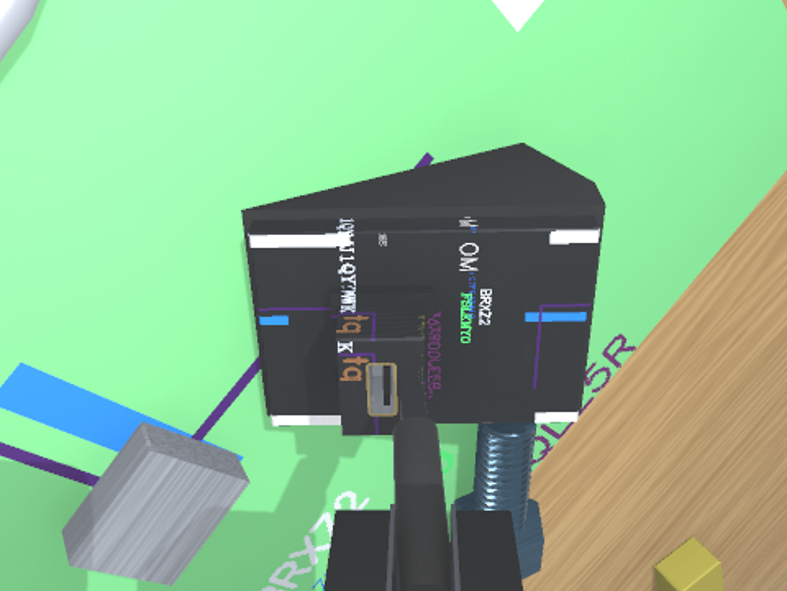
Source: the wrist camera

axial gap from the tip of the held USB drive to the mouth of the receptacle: 6.7 mm
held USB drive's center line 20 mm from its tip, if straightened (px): (414, 489)
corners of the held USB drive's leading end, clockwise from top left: (400, 384), (424, 384), (424, 434), (401, 435)
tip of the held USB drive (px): (412, 410)

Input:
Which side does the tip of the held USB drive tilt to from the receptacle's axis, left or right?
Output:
left

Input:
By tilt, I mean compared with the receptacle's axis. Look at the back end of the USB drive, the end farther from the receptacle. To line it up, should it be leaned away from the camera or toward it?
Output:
Away
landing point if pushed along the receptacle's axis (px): (412, 387)
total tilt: 3°
